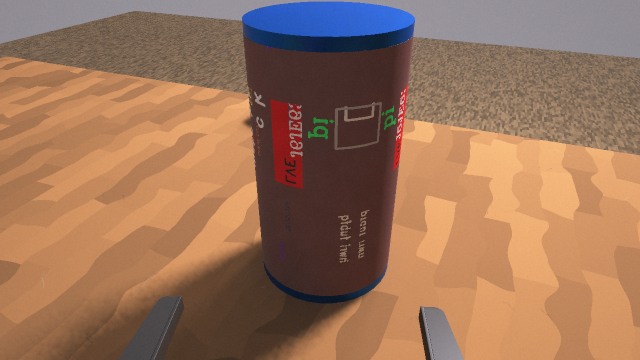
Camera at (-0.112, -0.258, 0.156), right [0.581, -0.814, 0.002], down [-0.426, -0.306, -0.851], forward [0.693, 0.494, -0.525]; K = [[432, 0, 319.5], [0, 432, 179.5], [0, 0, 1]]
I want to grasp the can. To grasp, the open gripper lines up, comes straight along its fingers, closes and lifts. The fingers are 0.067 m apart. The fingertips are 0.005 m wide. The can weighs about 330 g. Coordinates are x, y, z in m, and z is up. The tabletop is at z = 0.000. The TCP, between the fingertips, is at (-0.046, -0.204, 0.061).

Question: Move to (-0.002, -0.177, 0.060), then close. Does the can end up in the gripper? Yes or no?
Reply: No
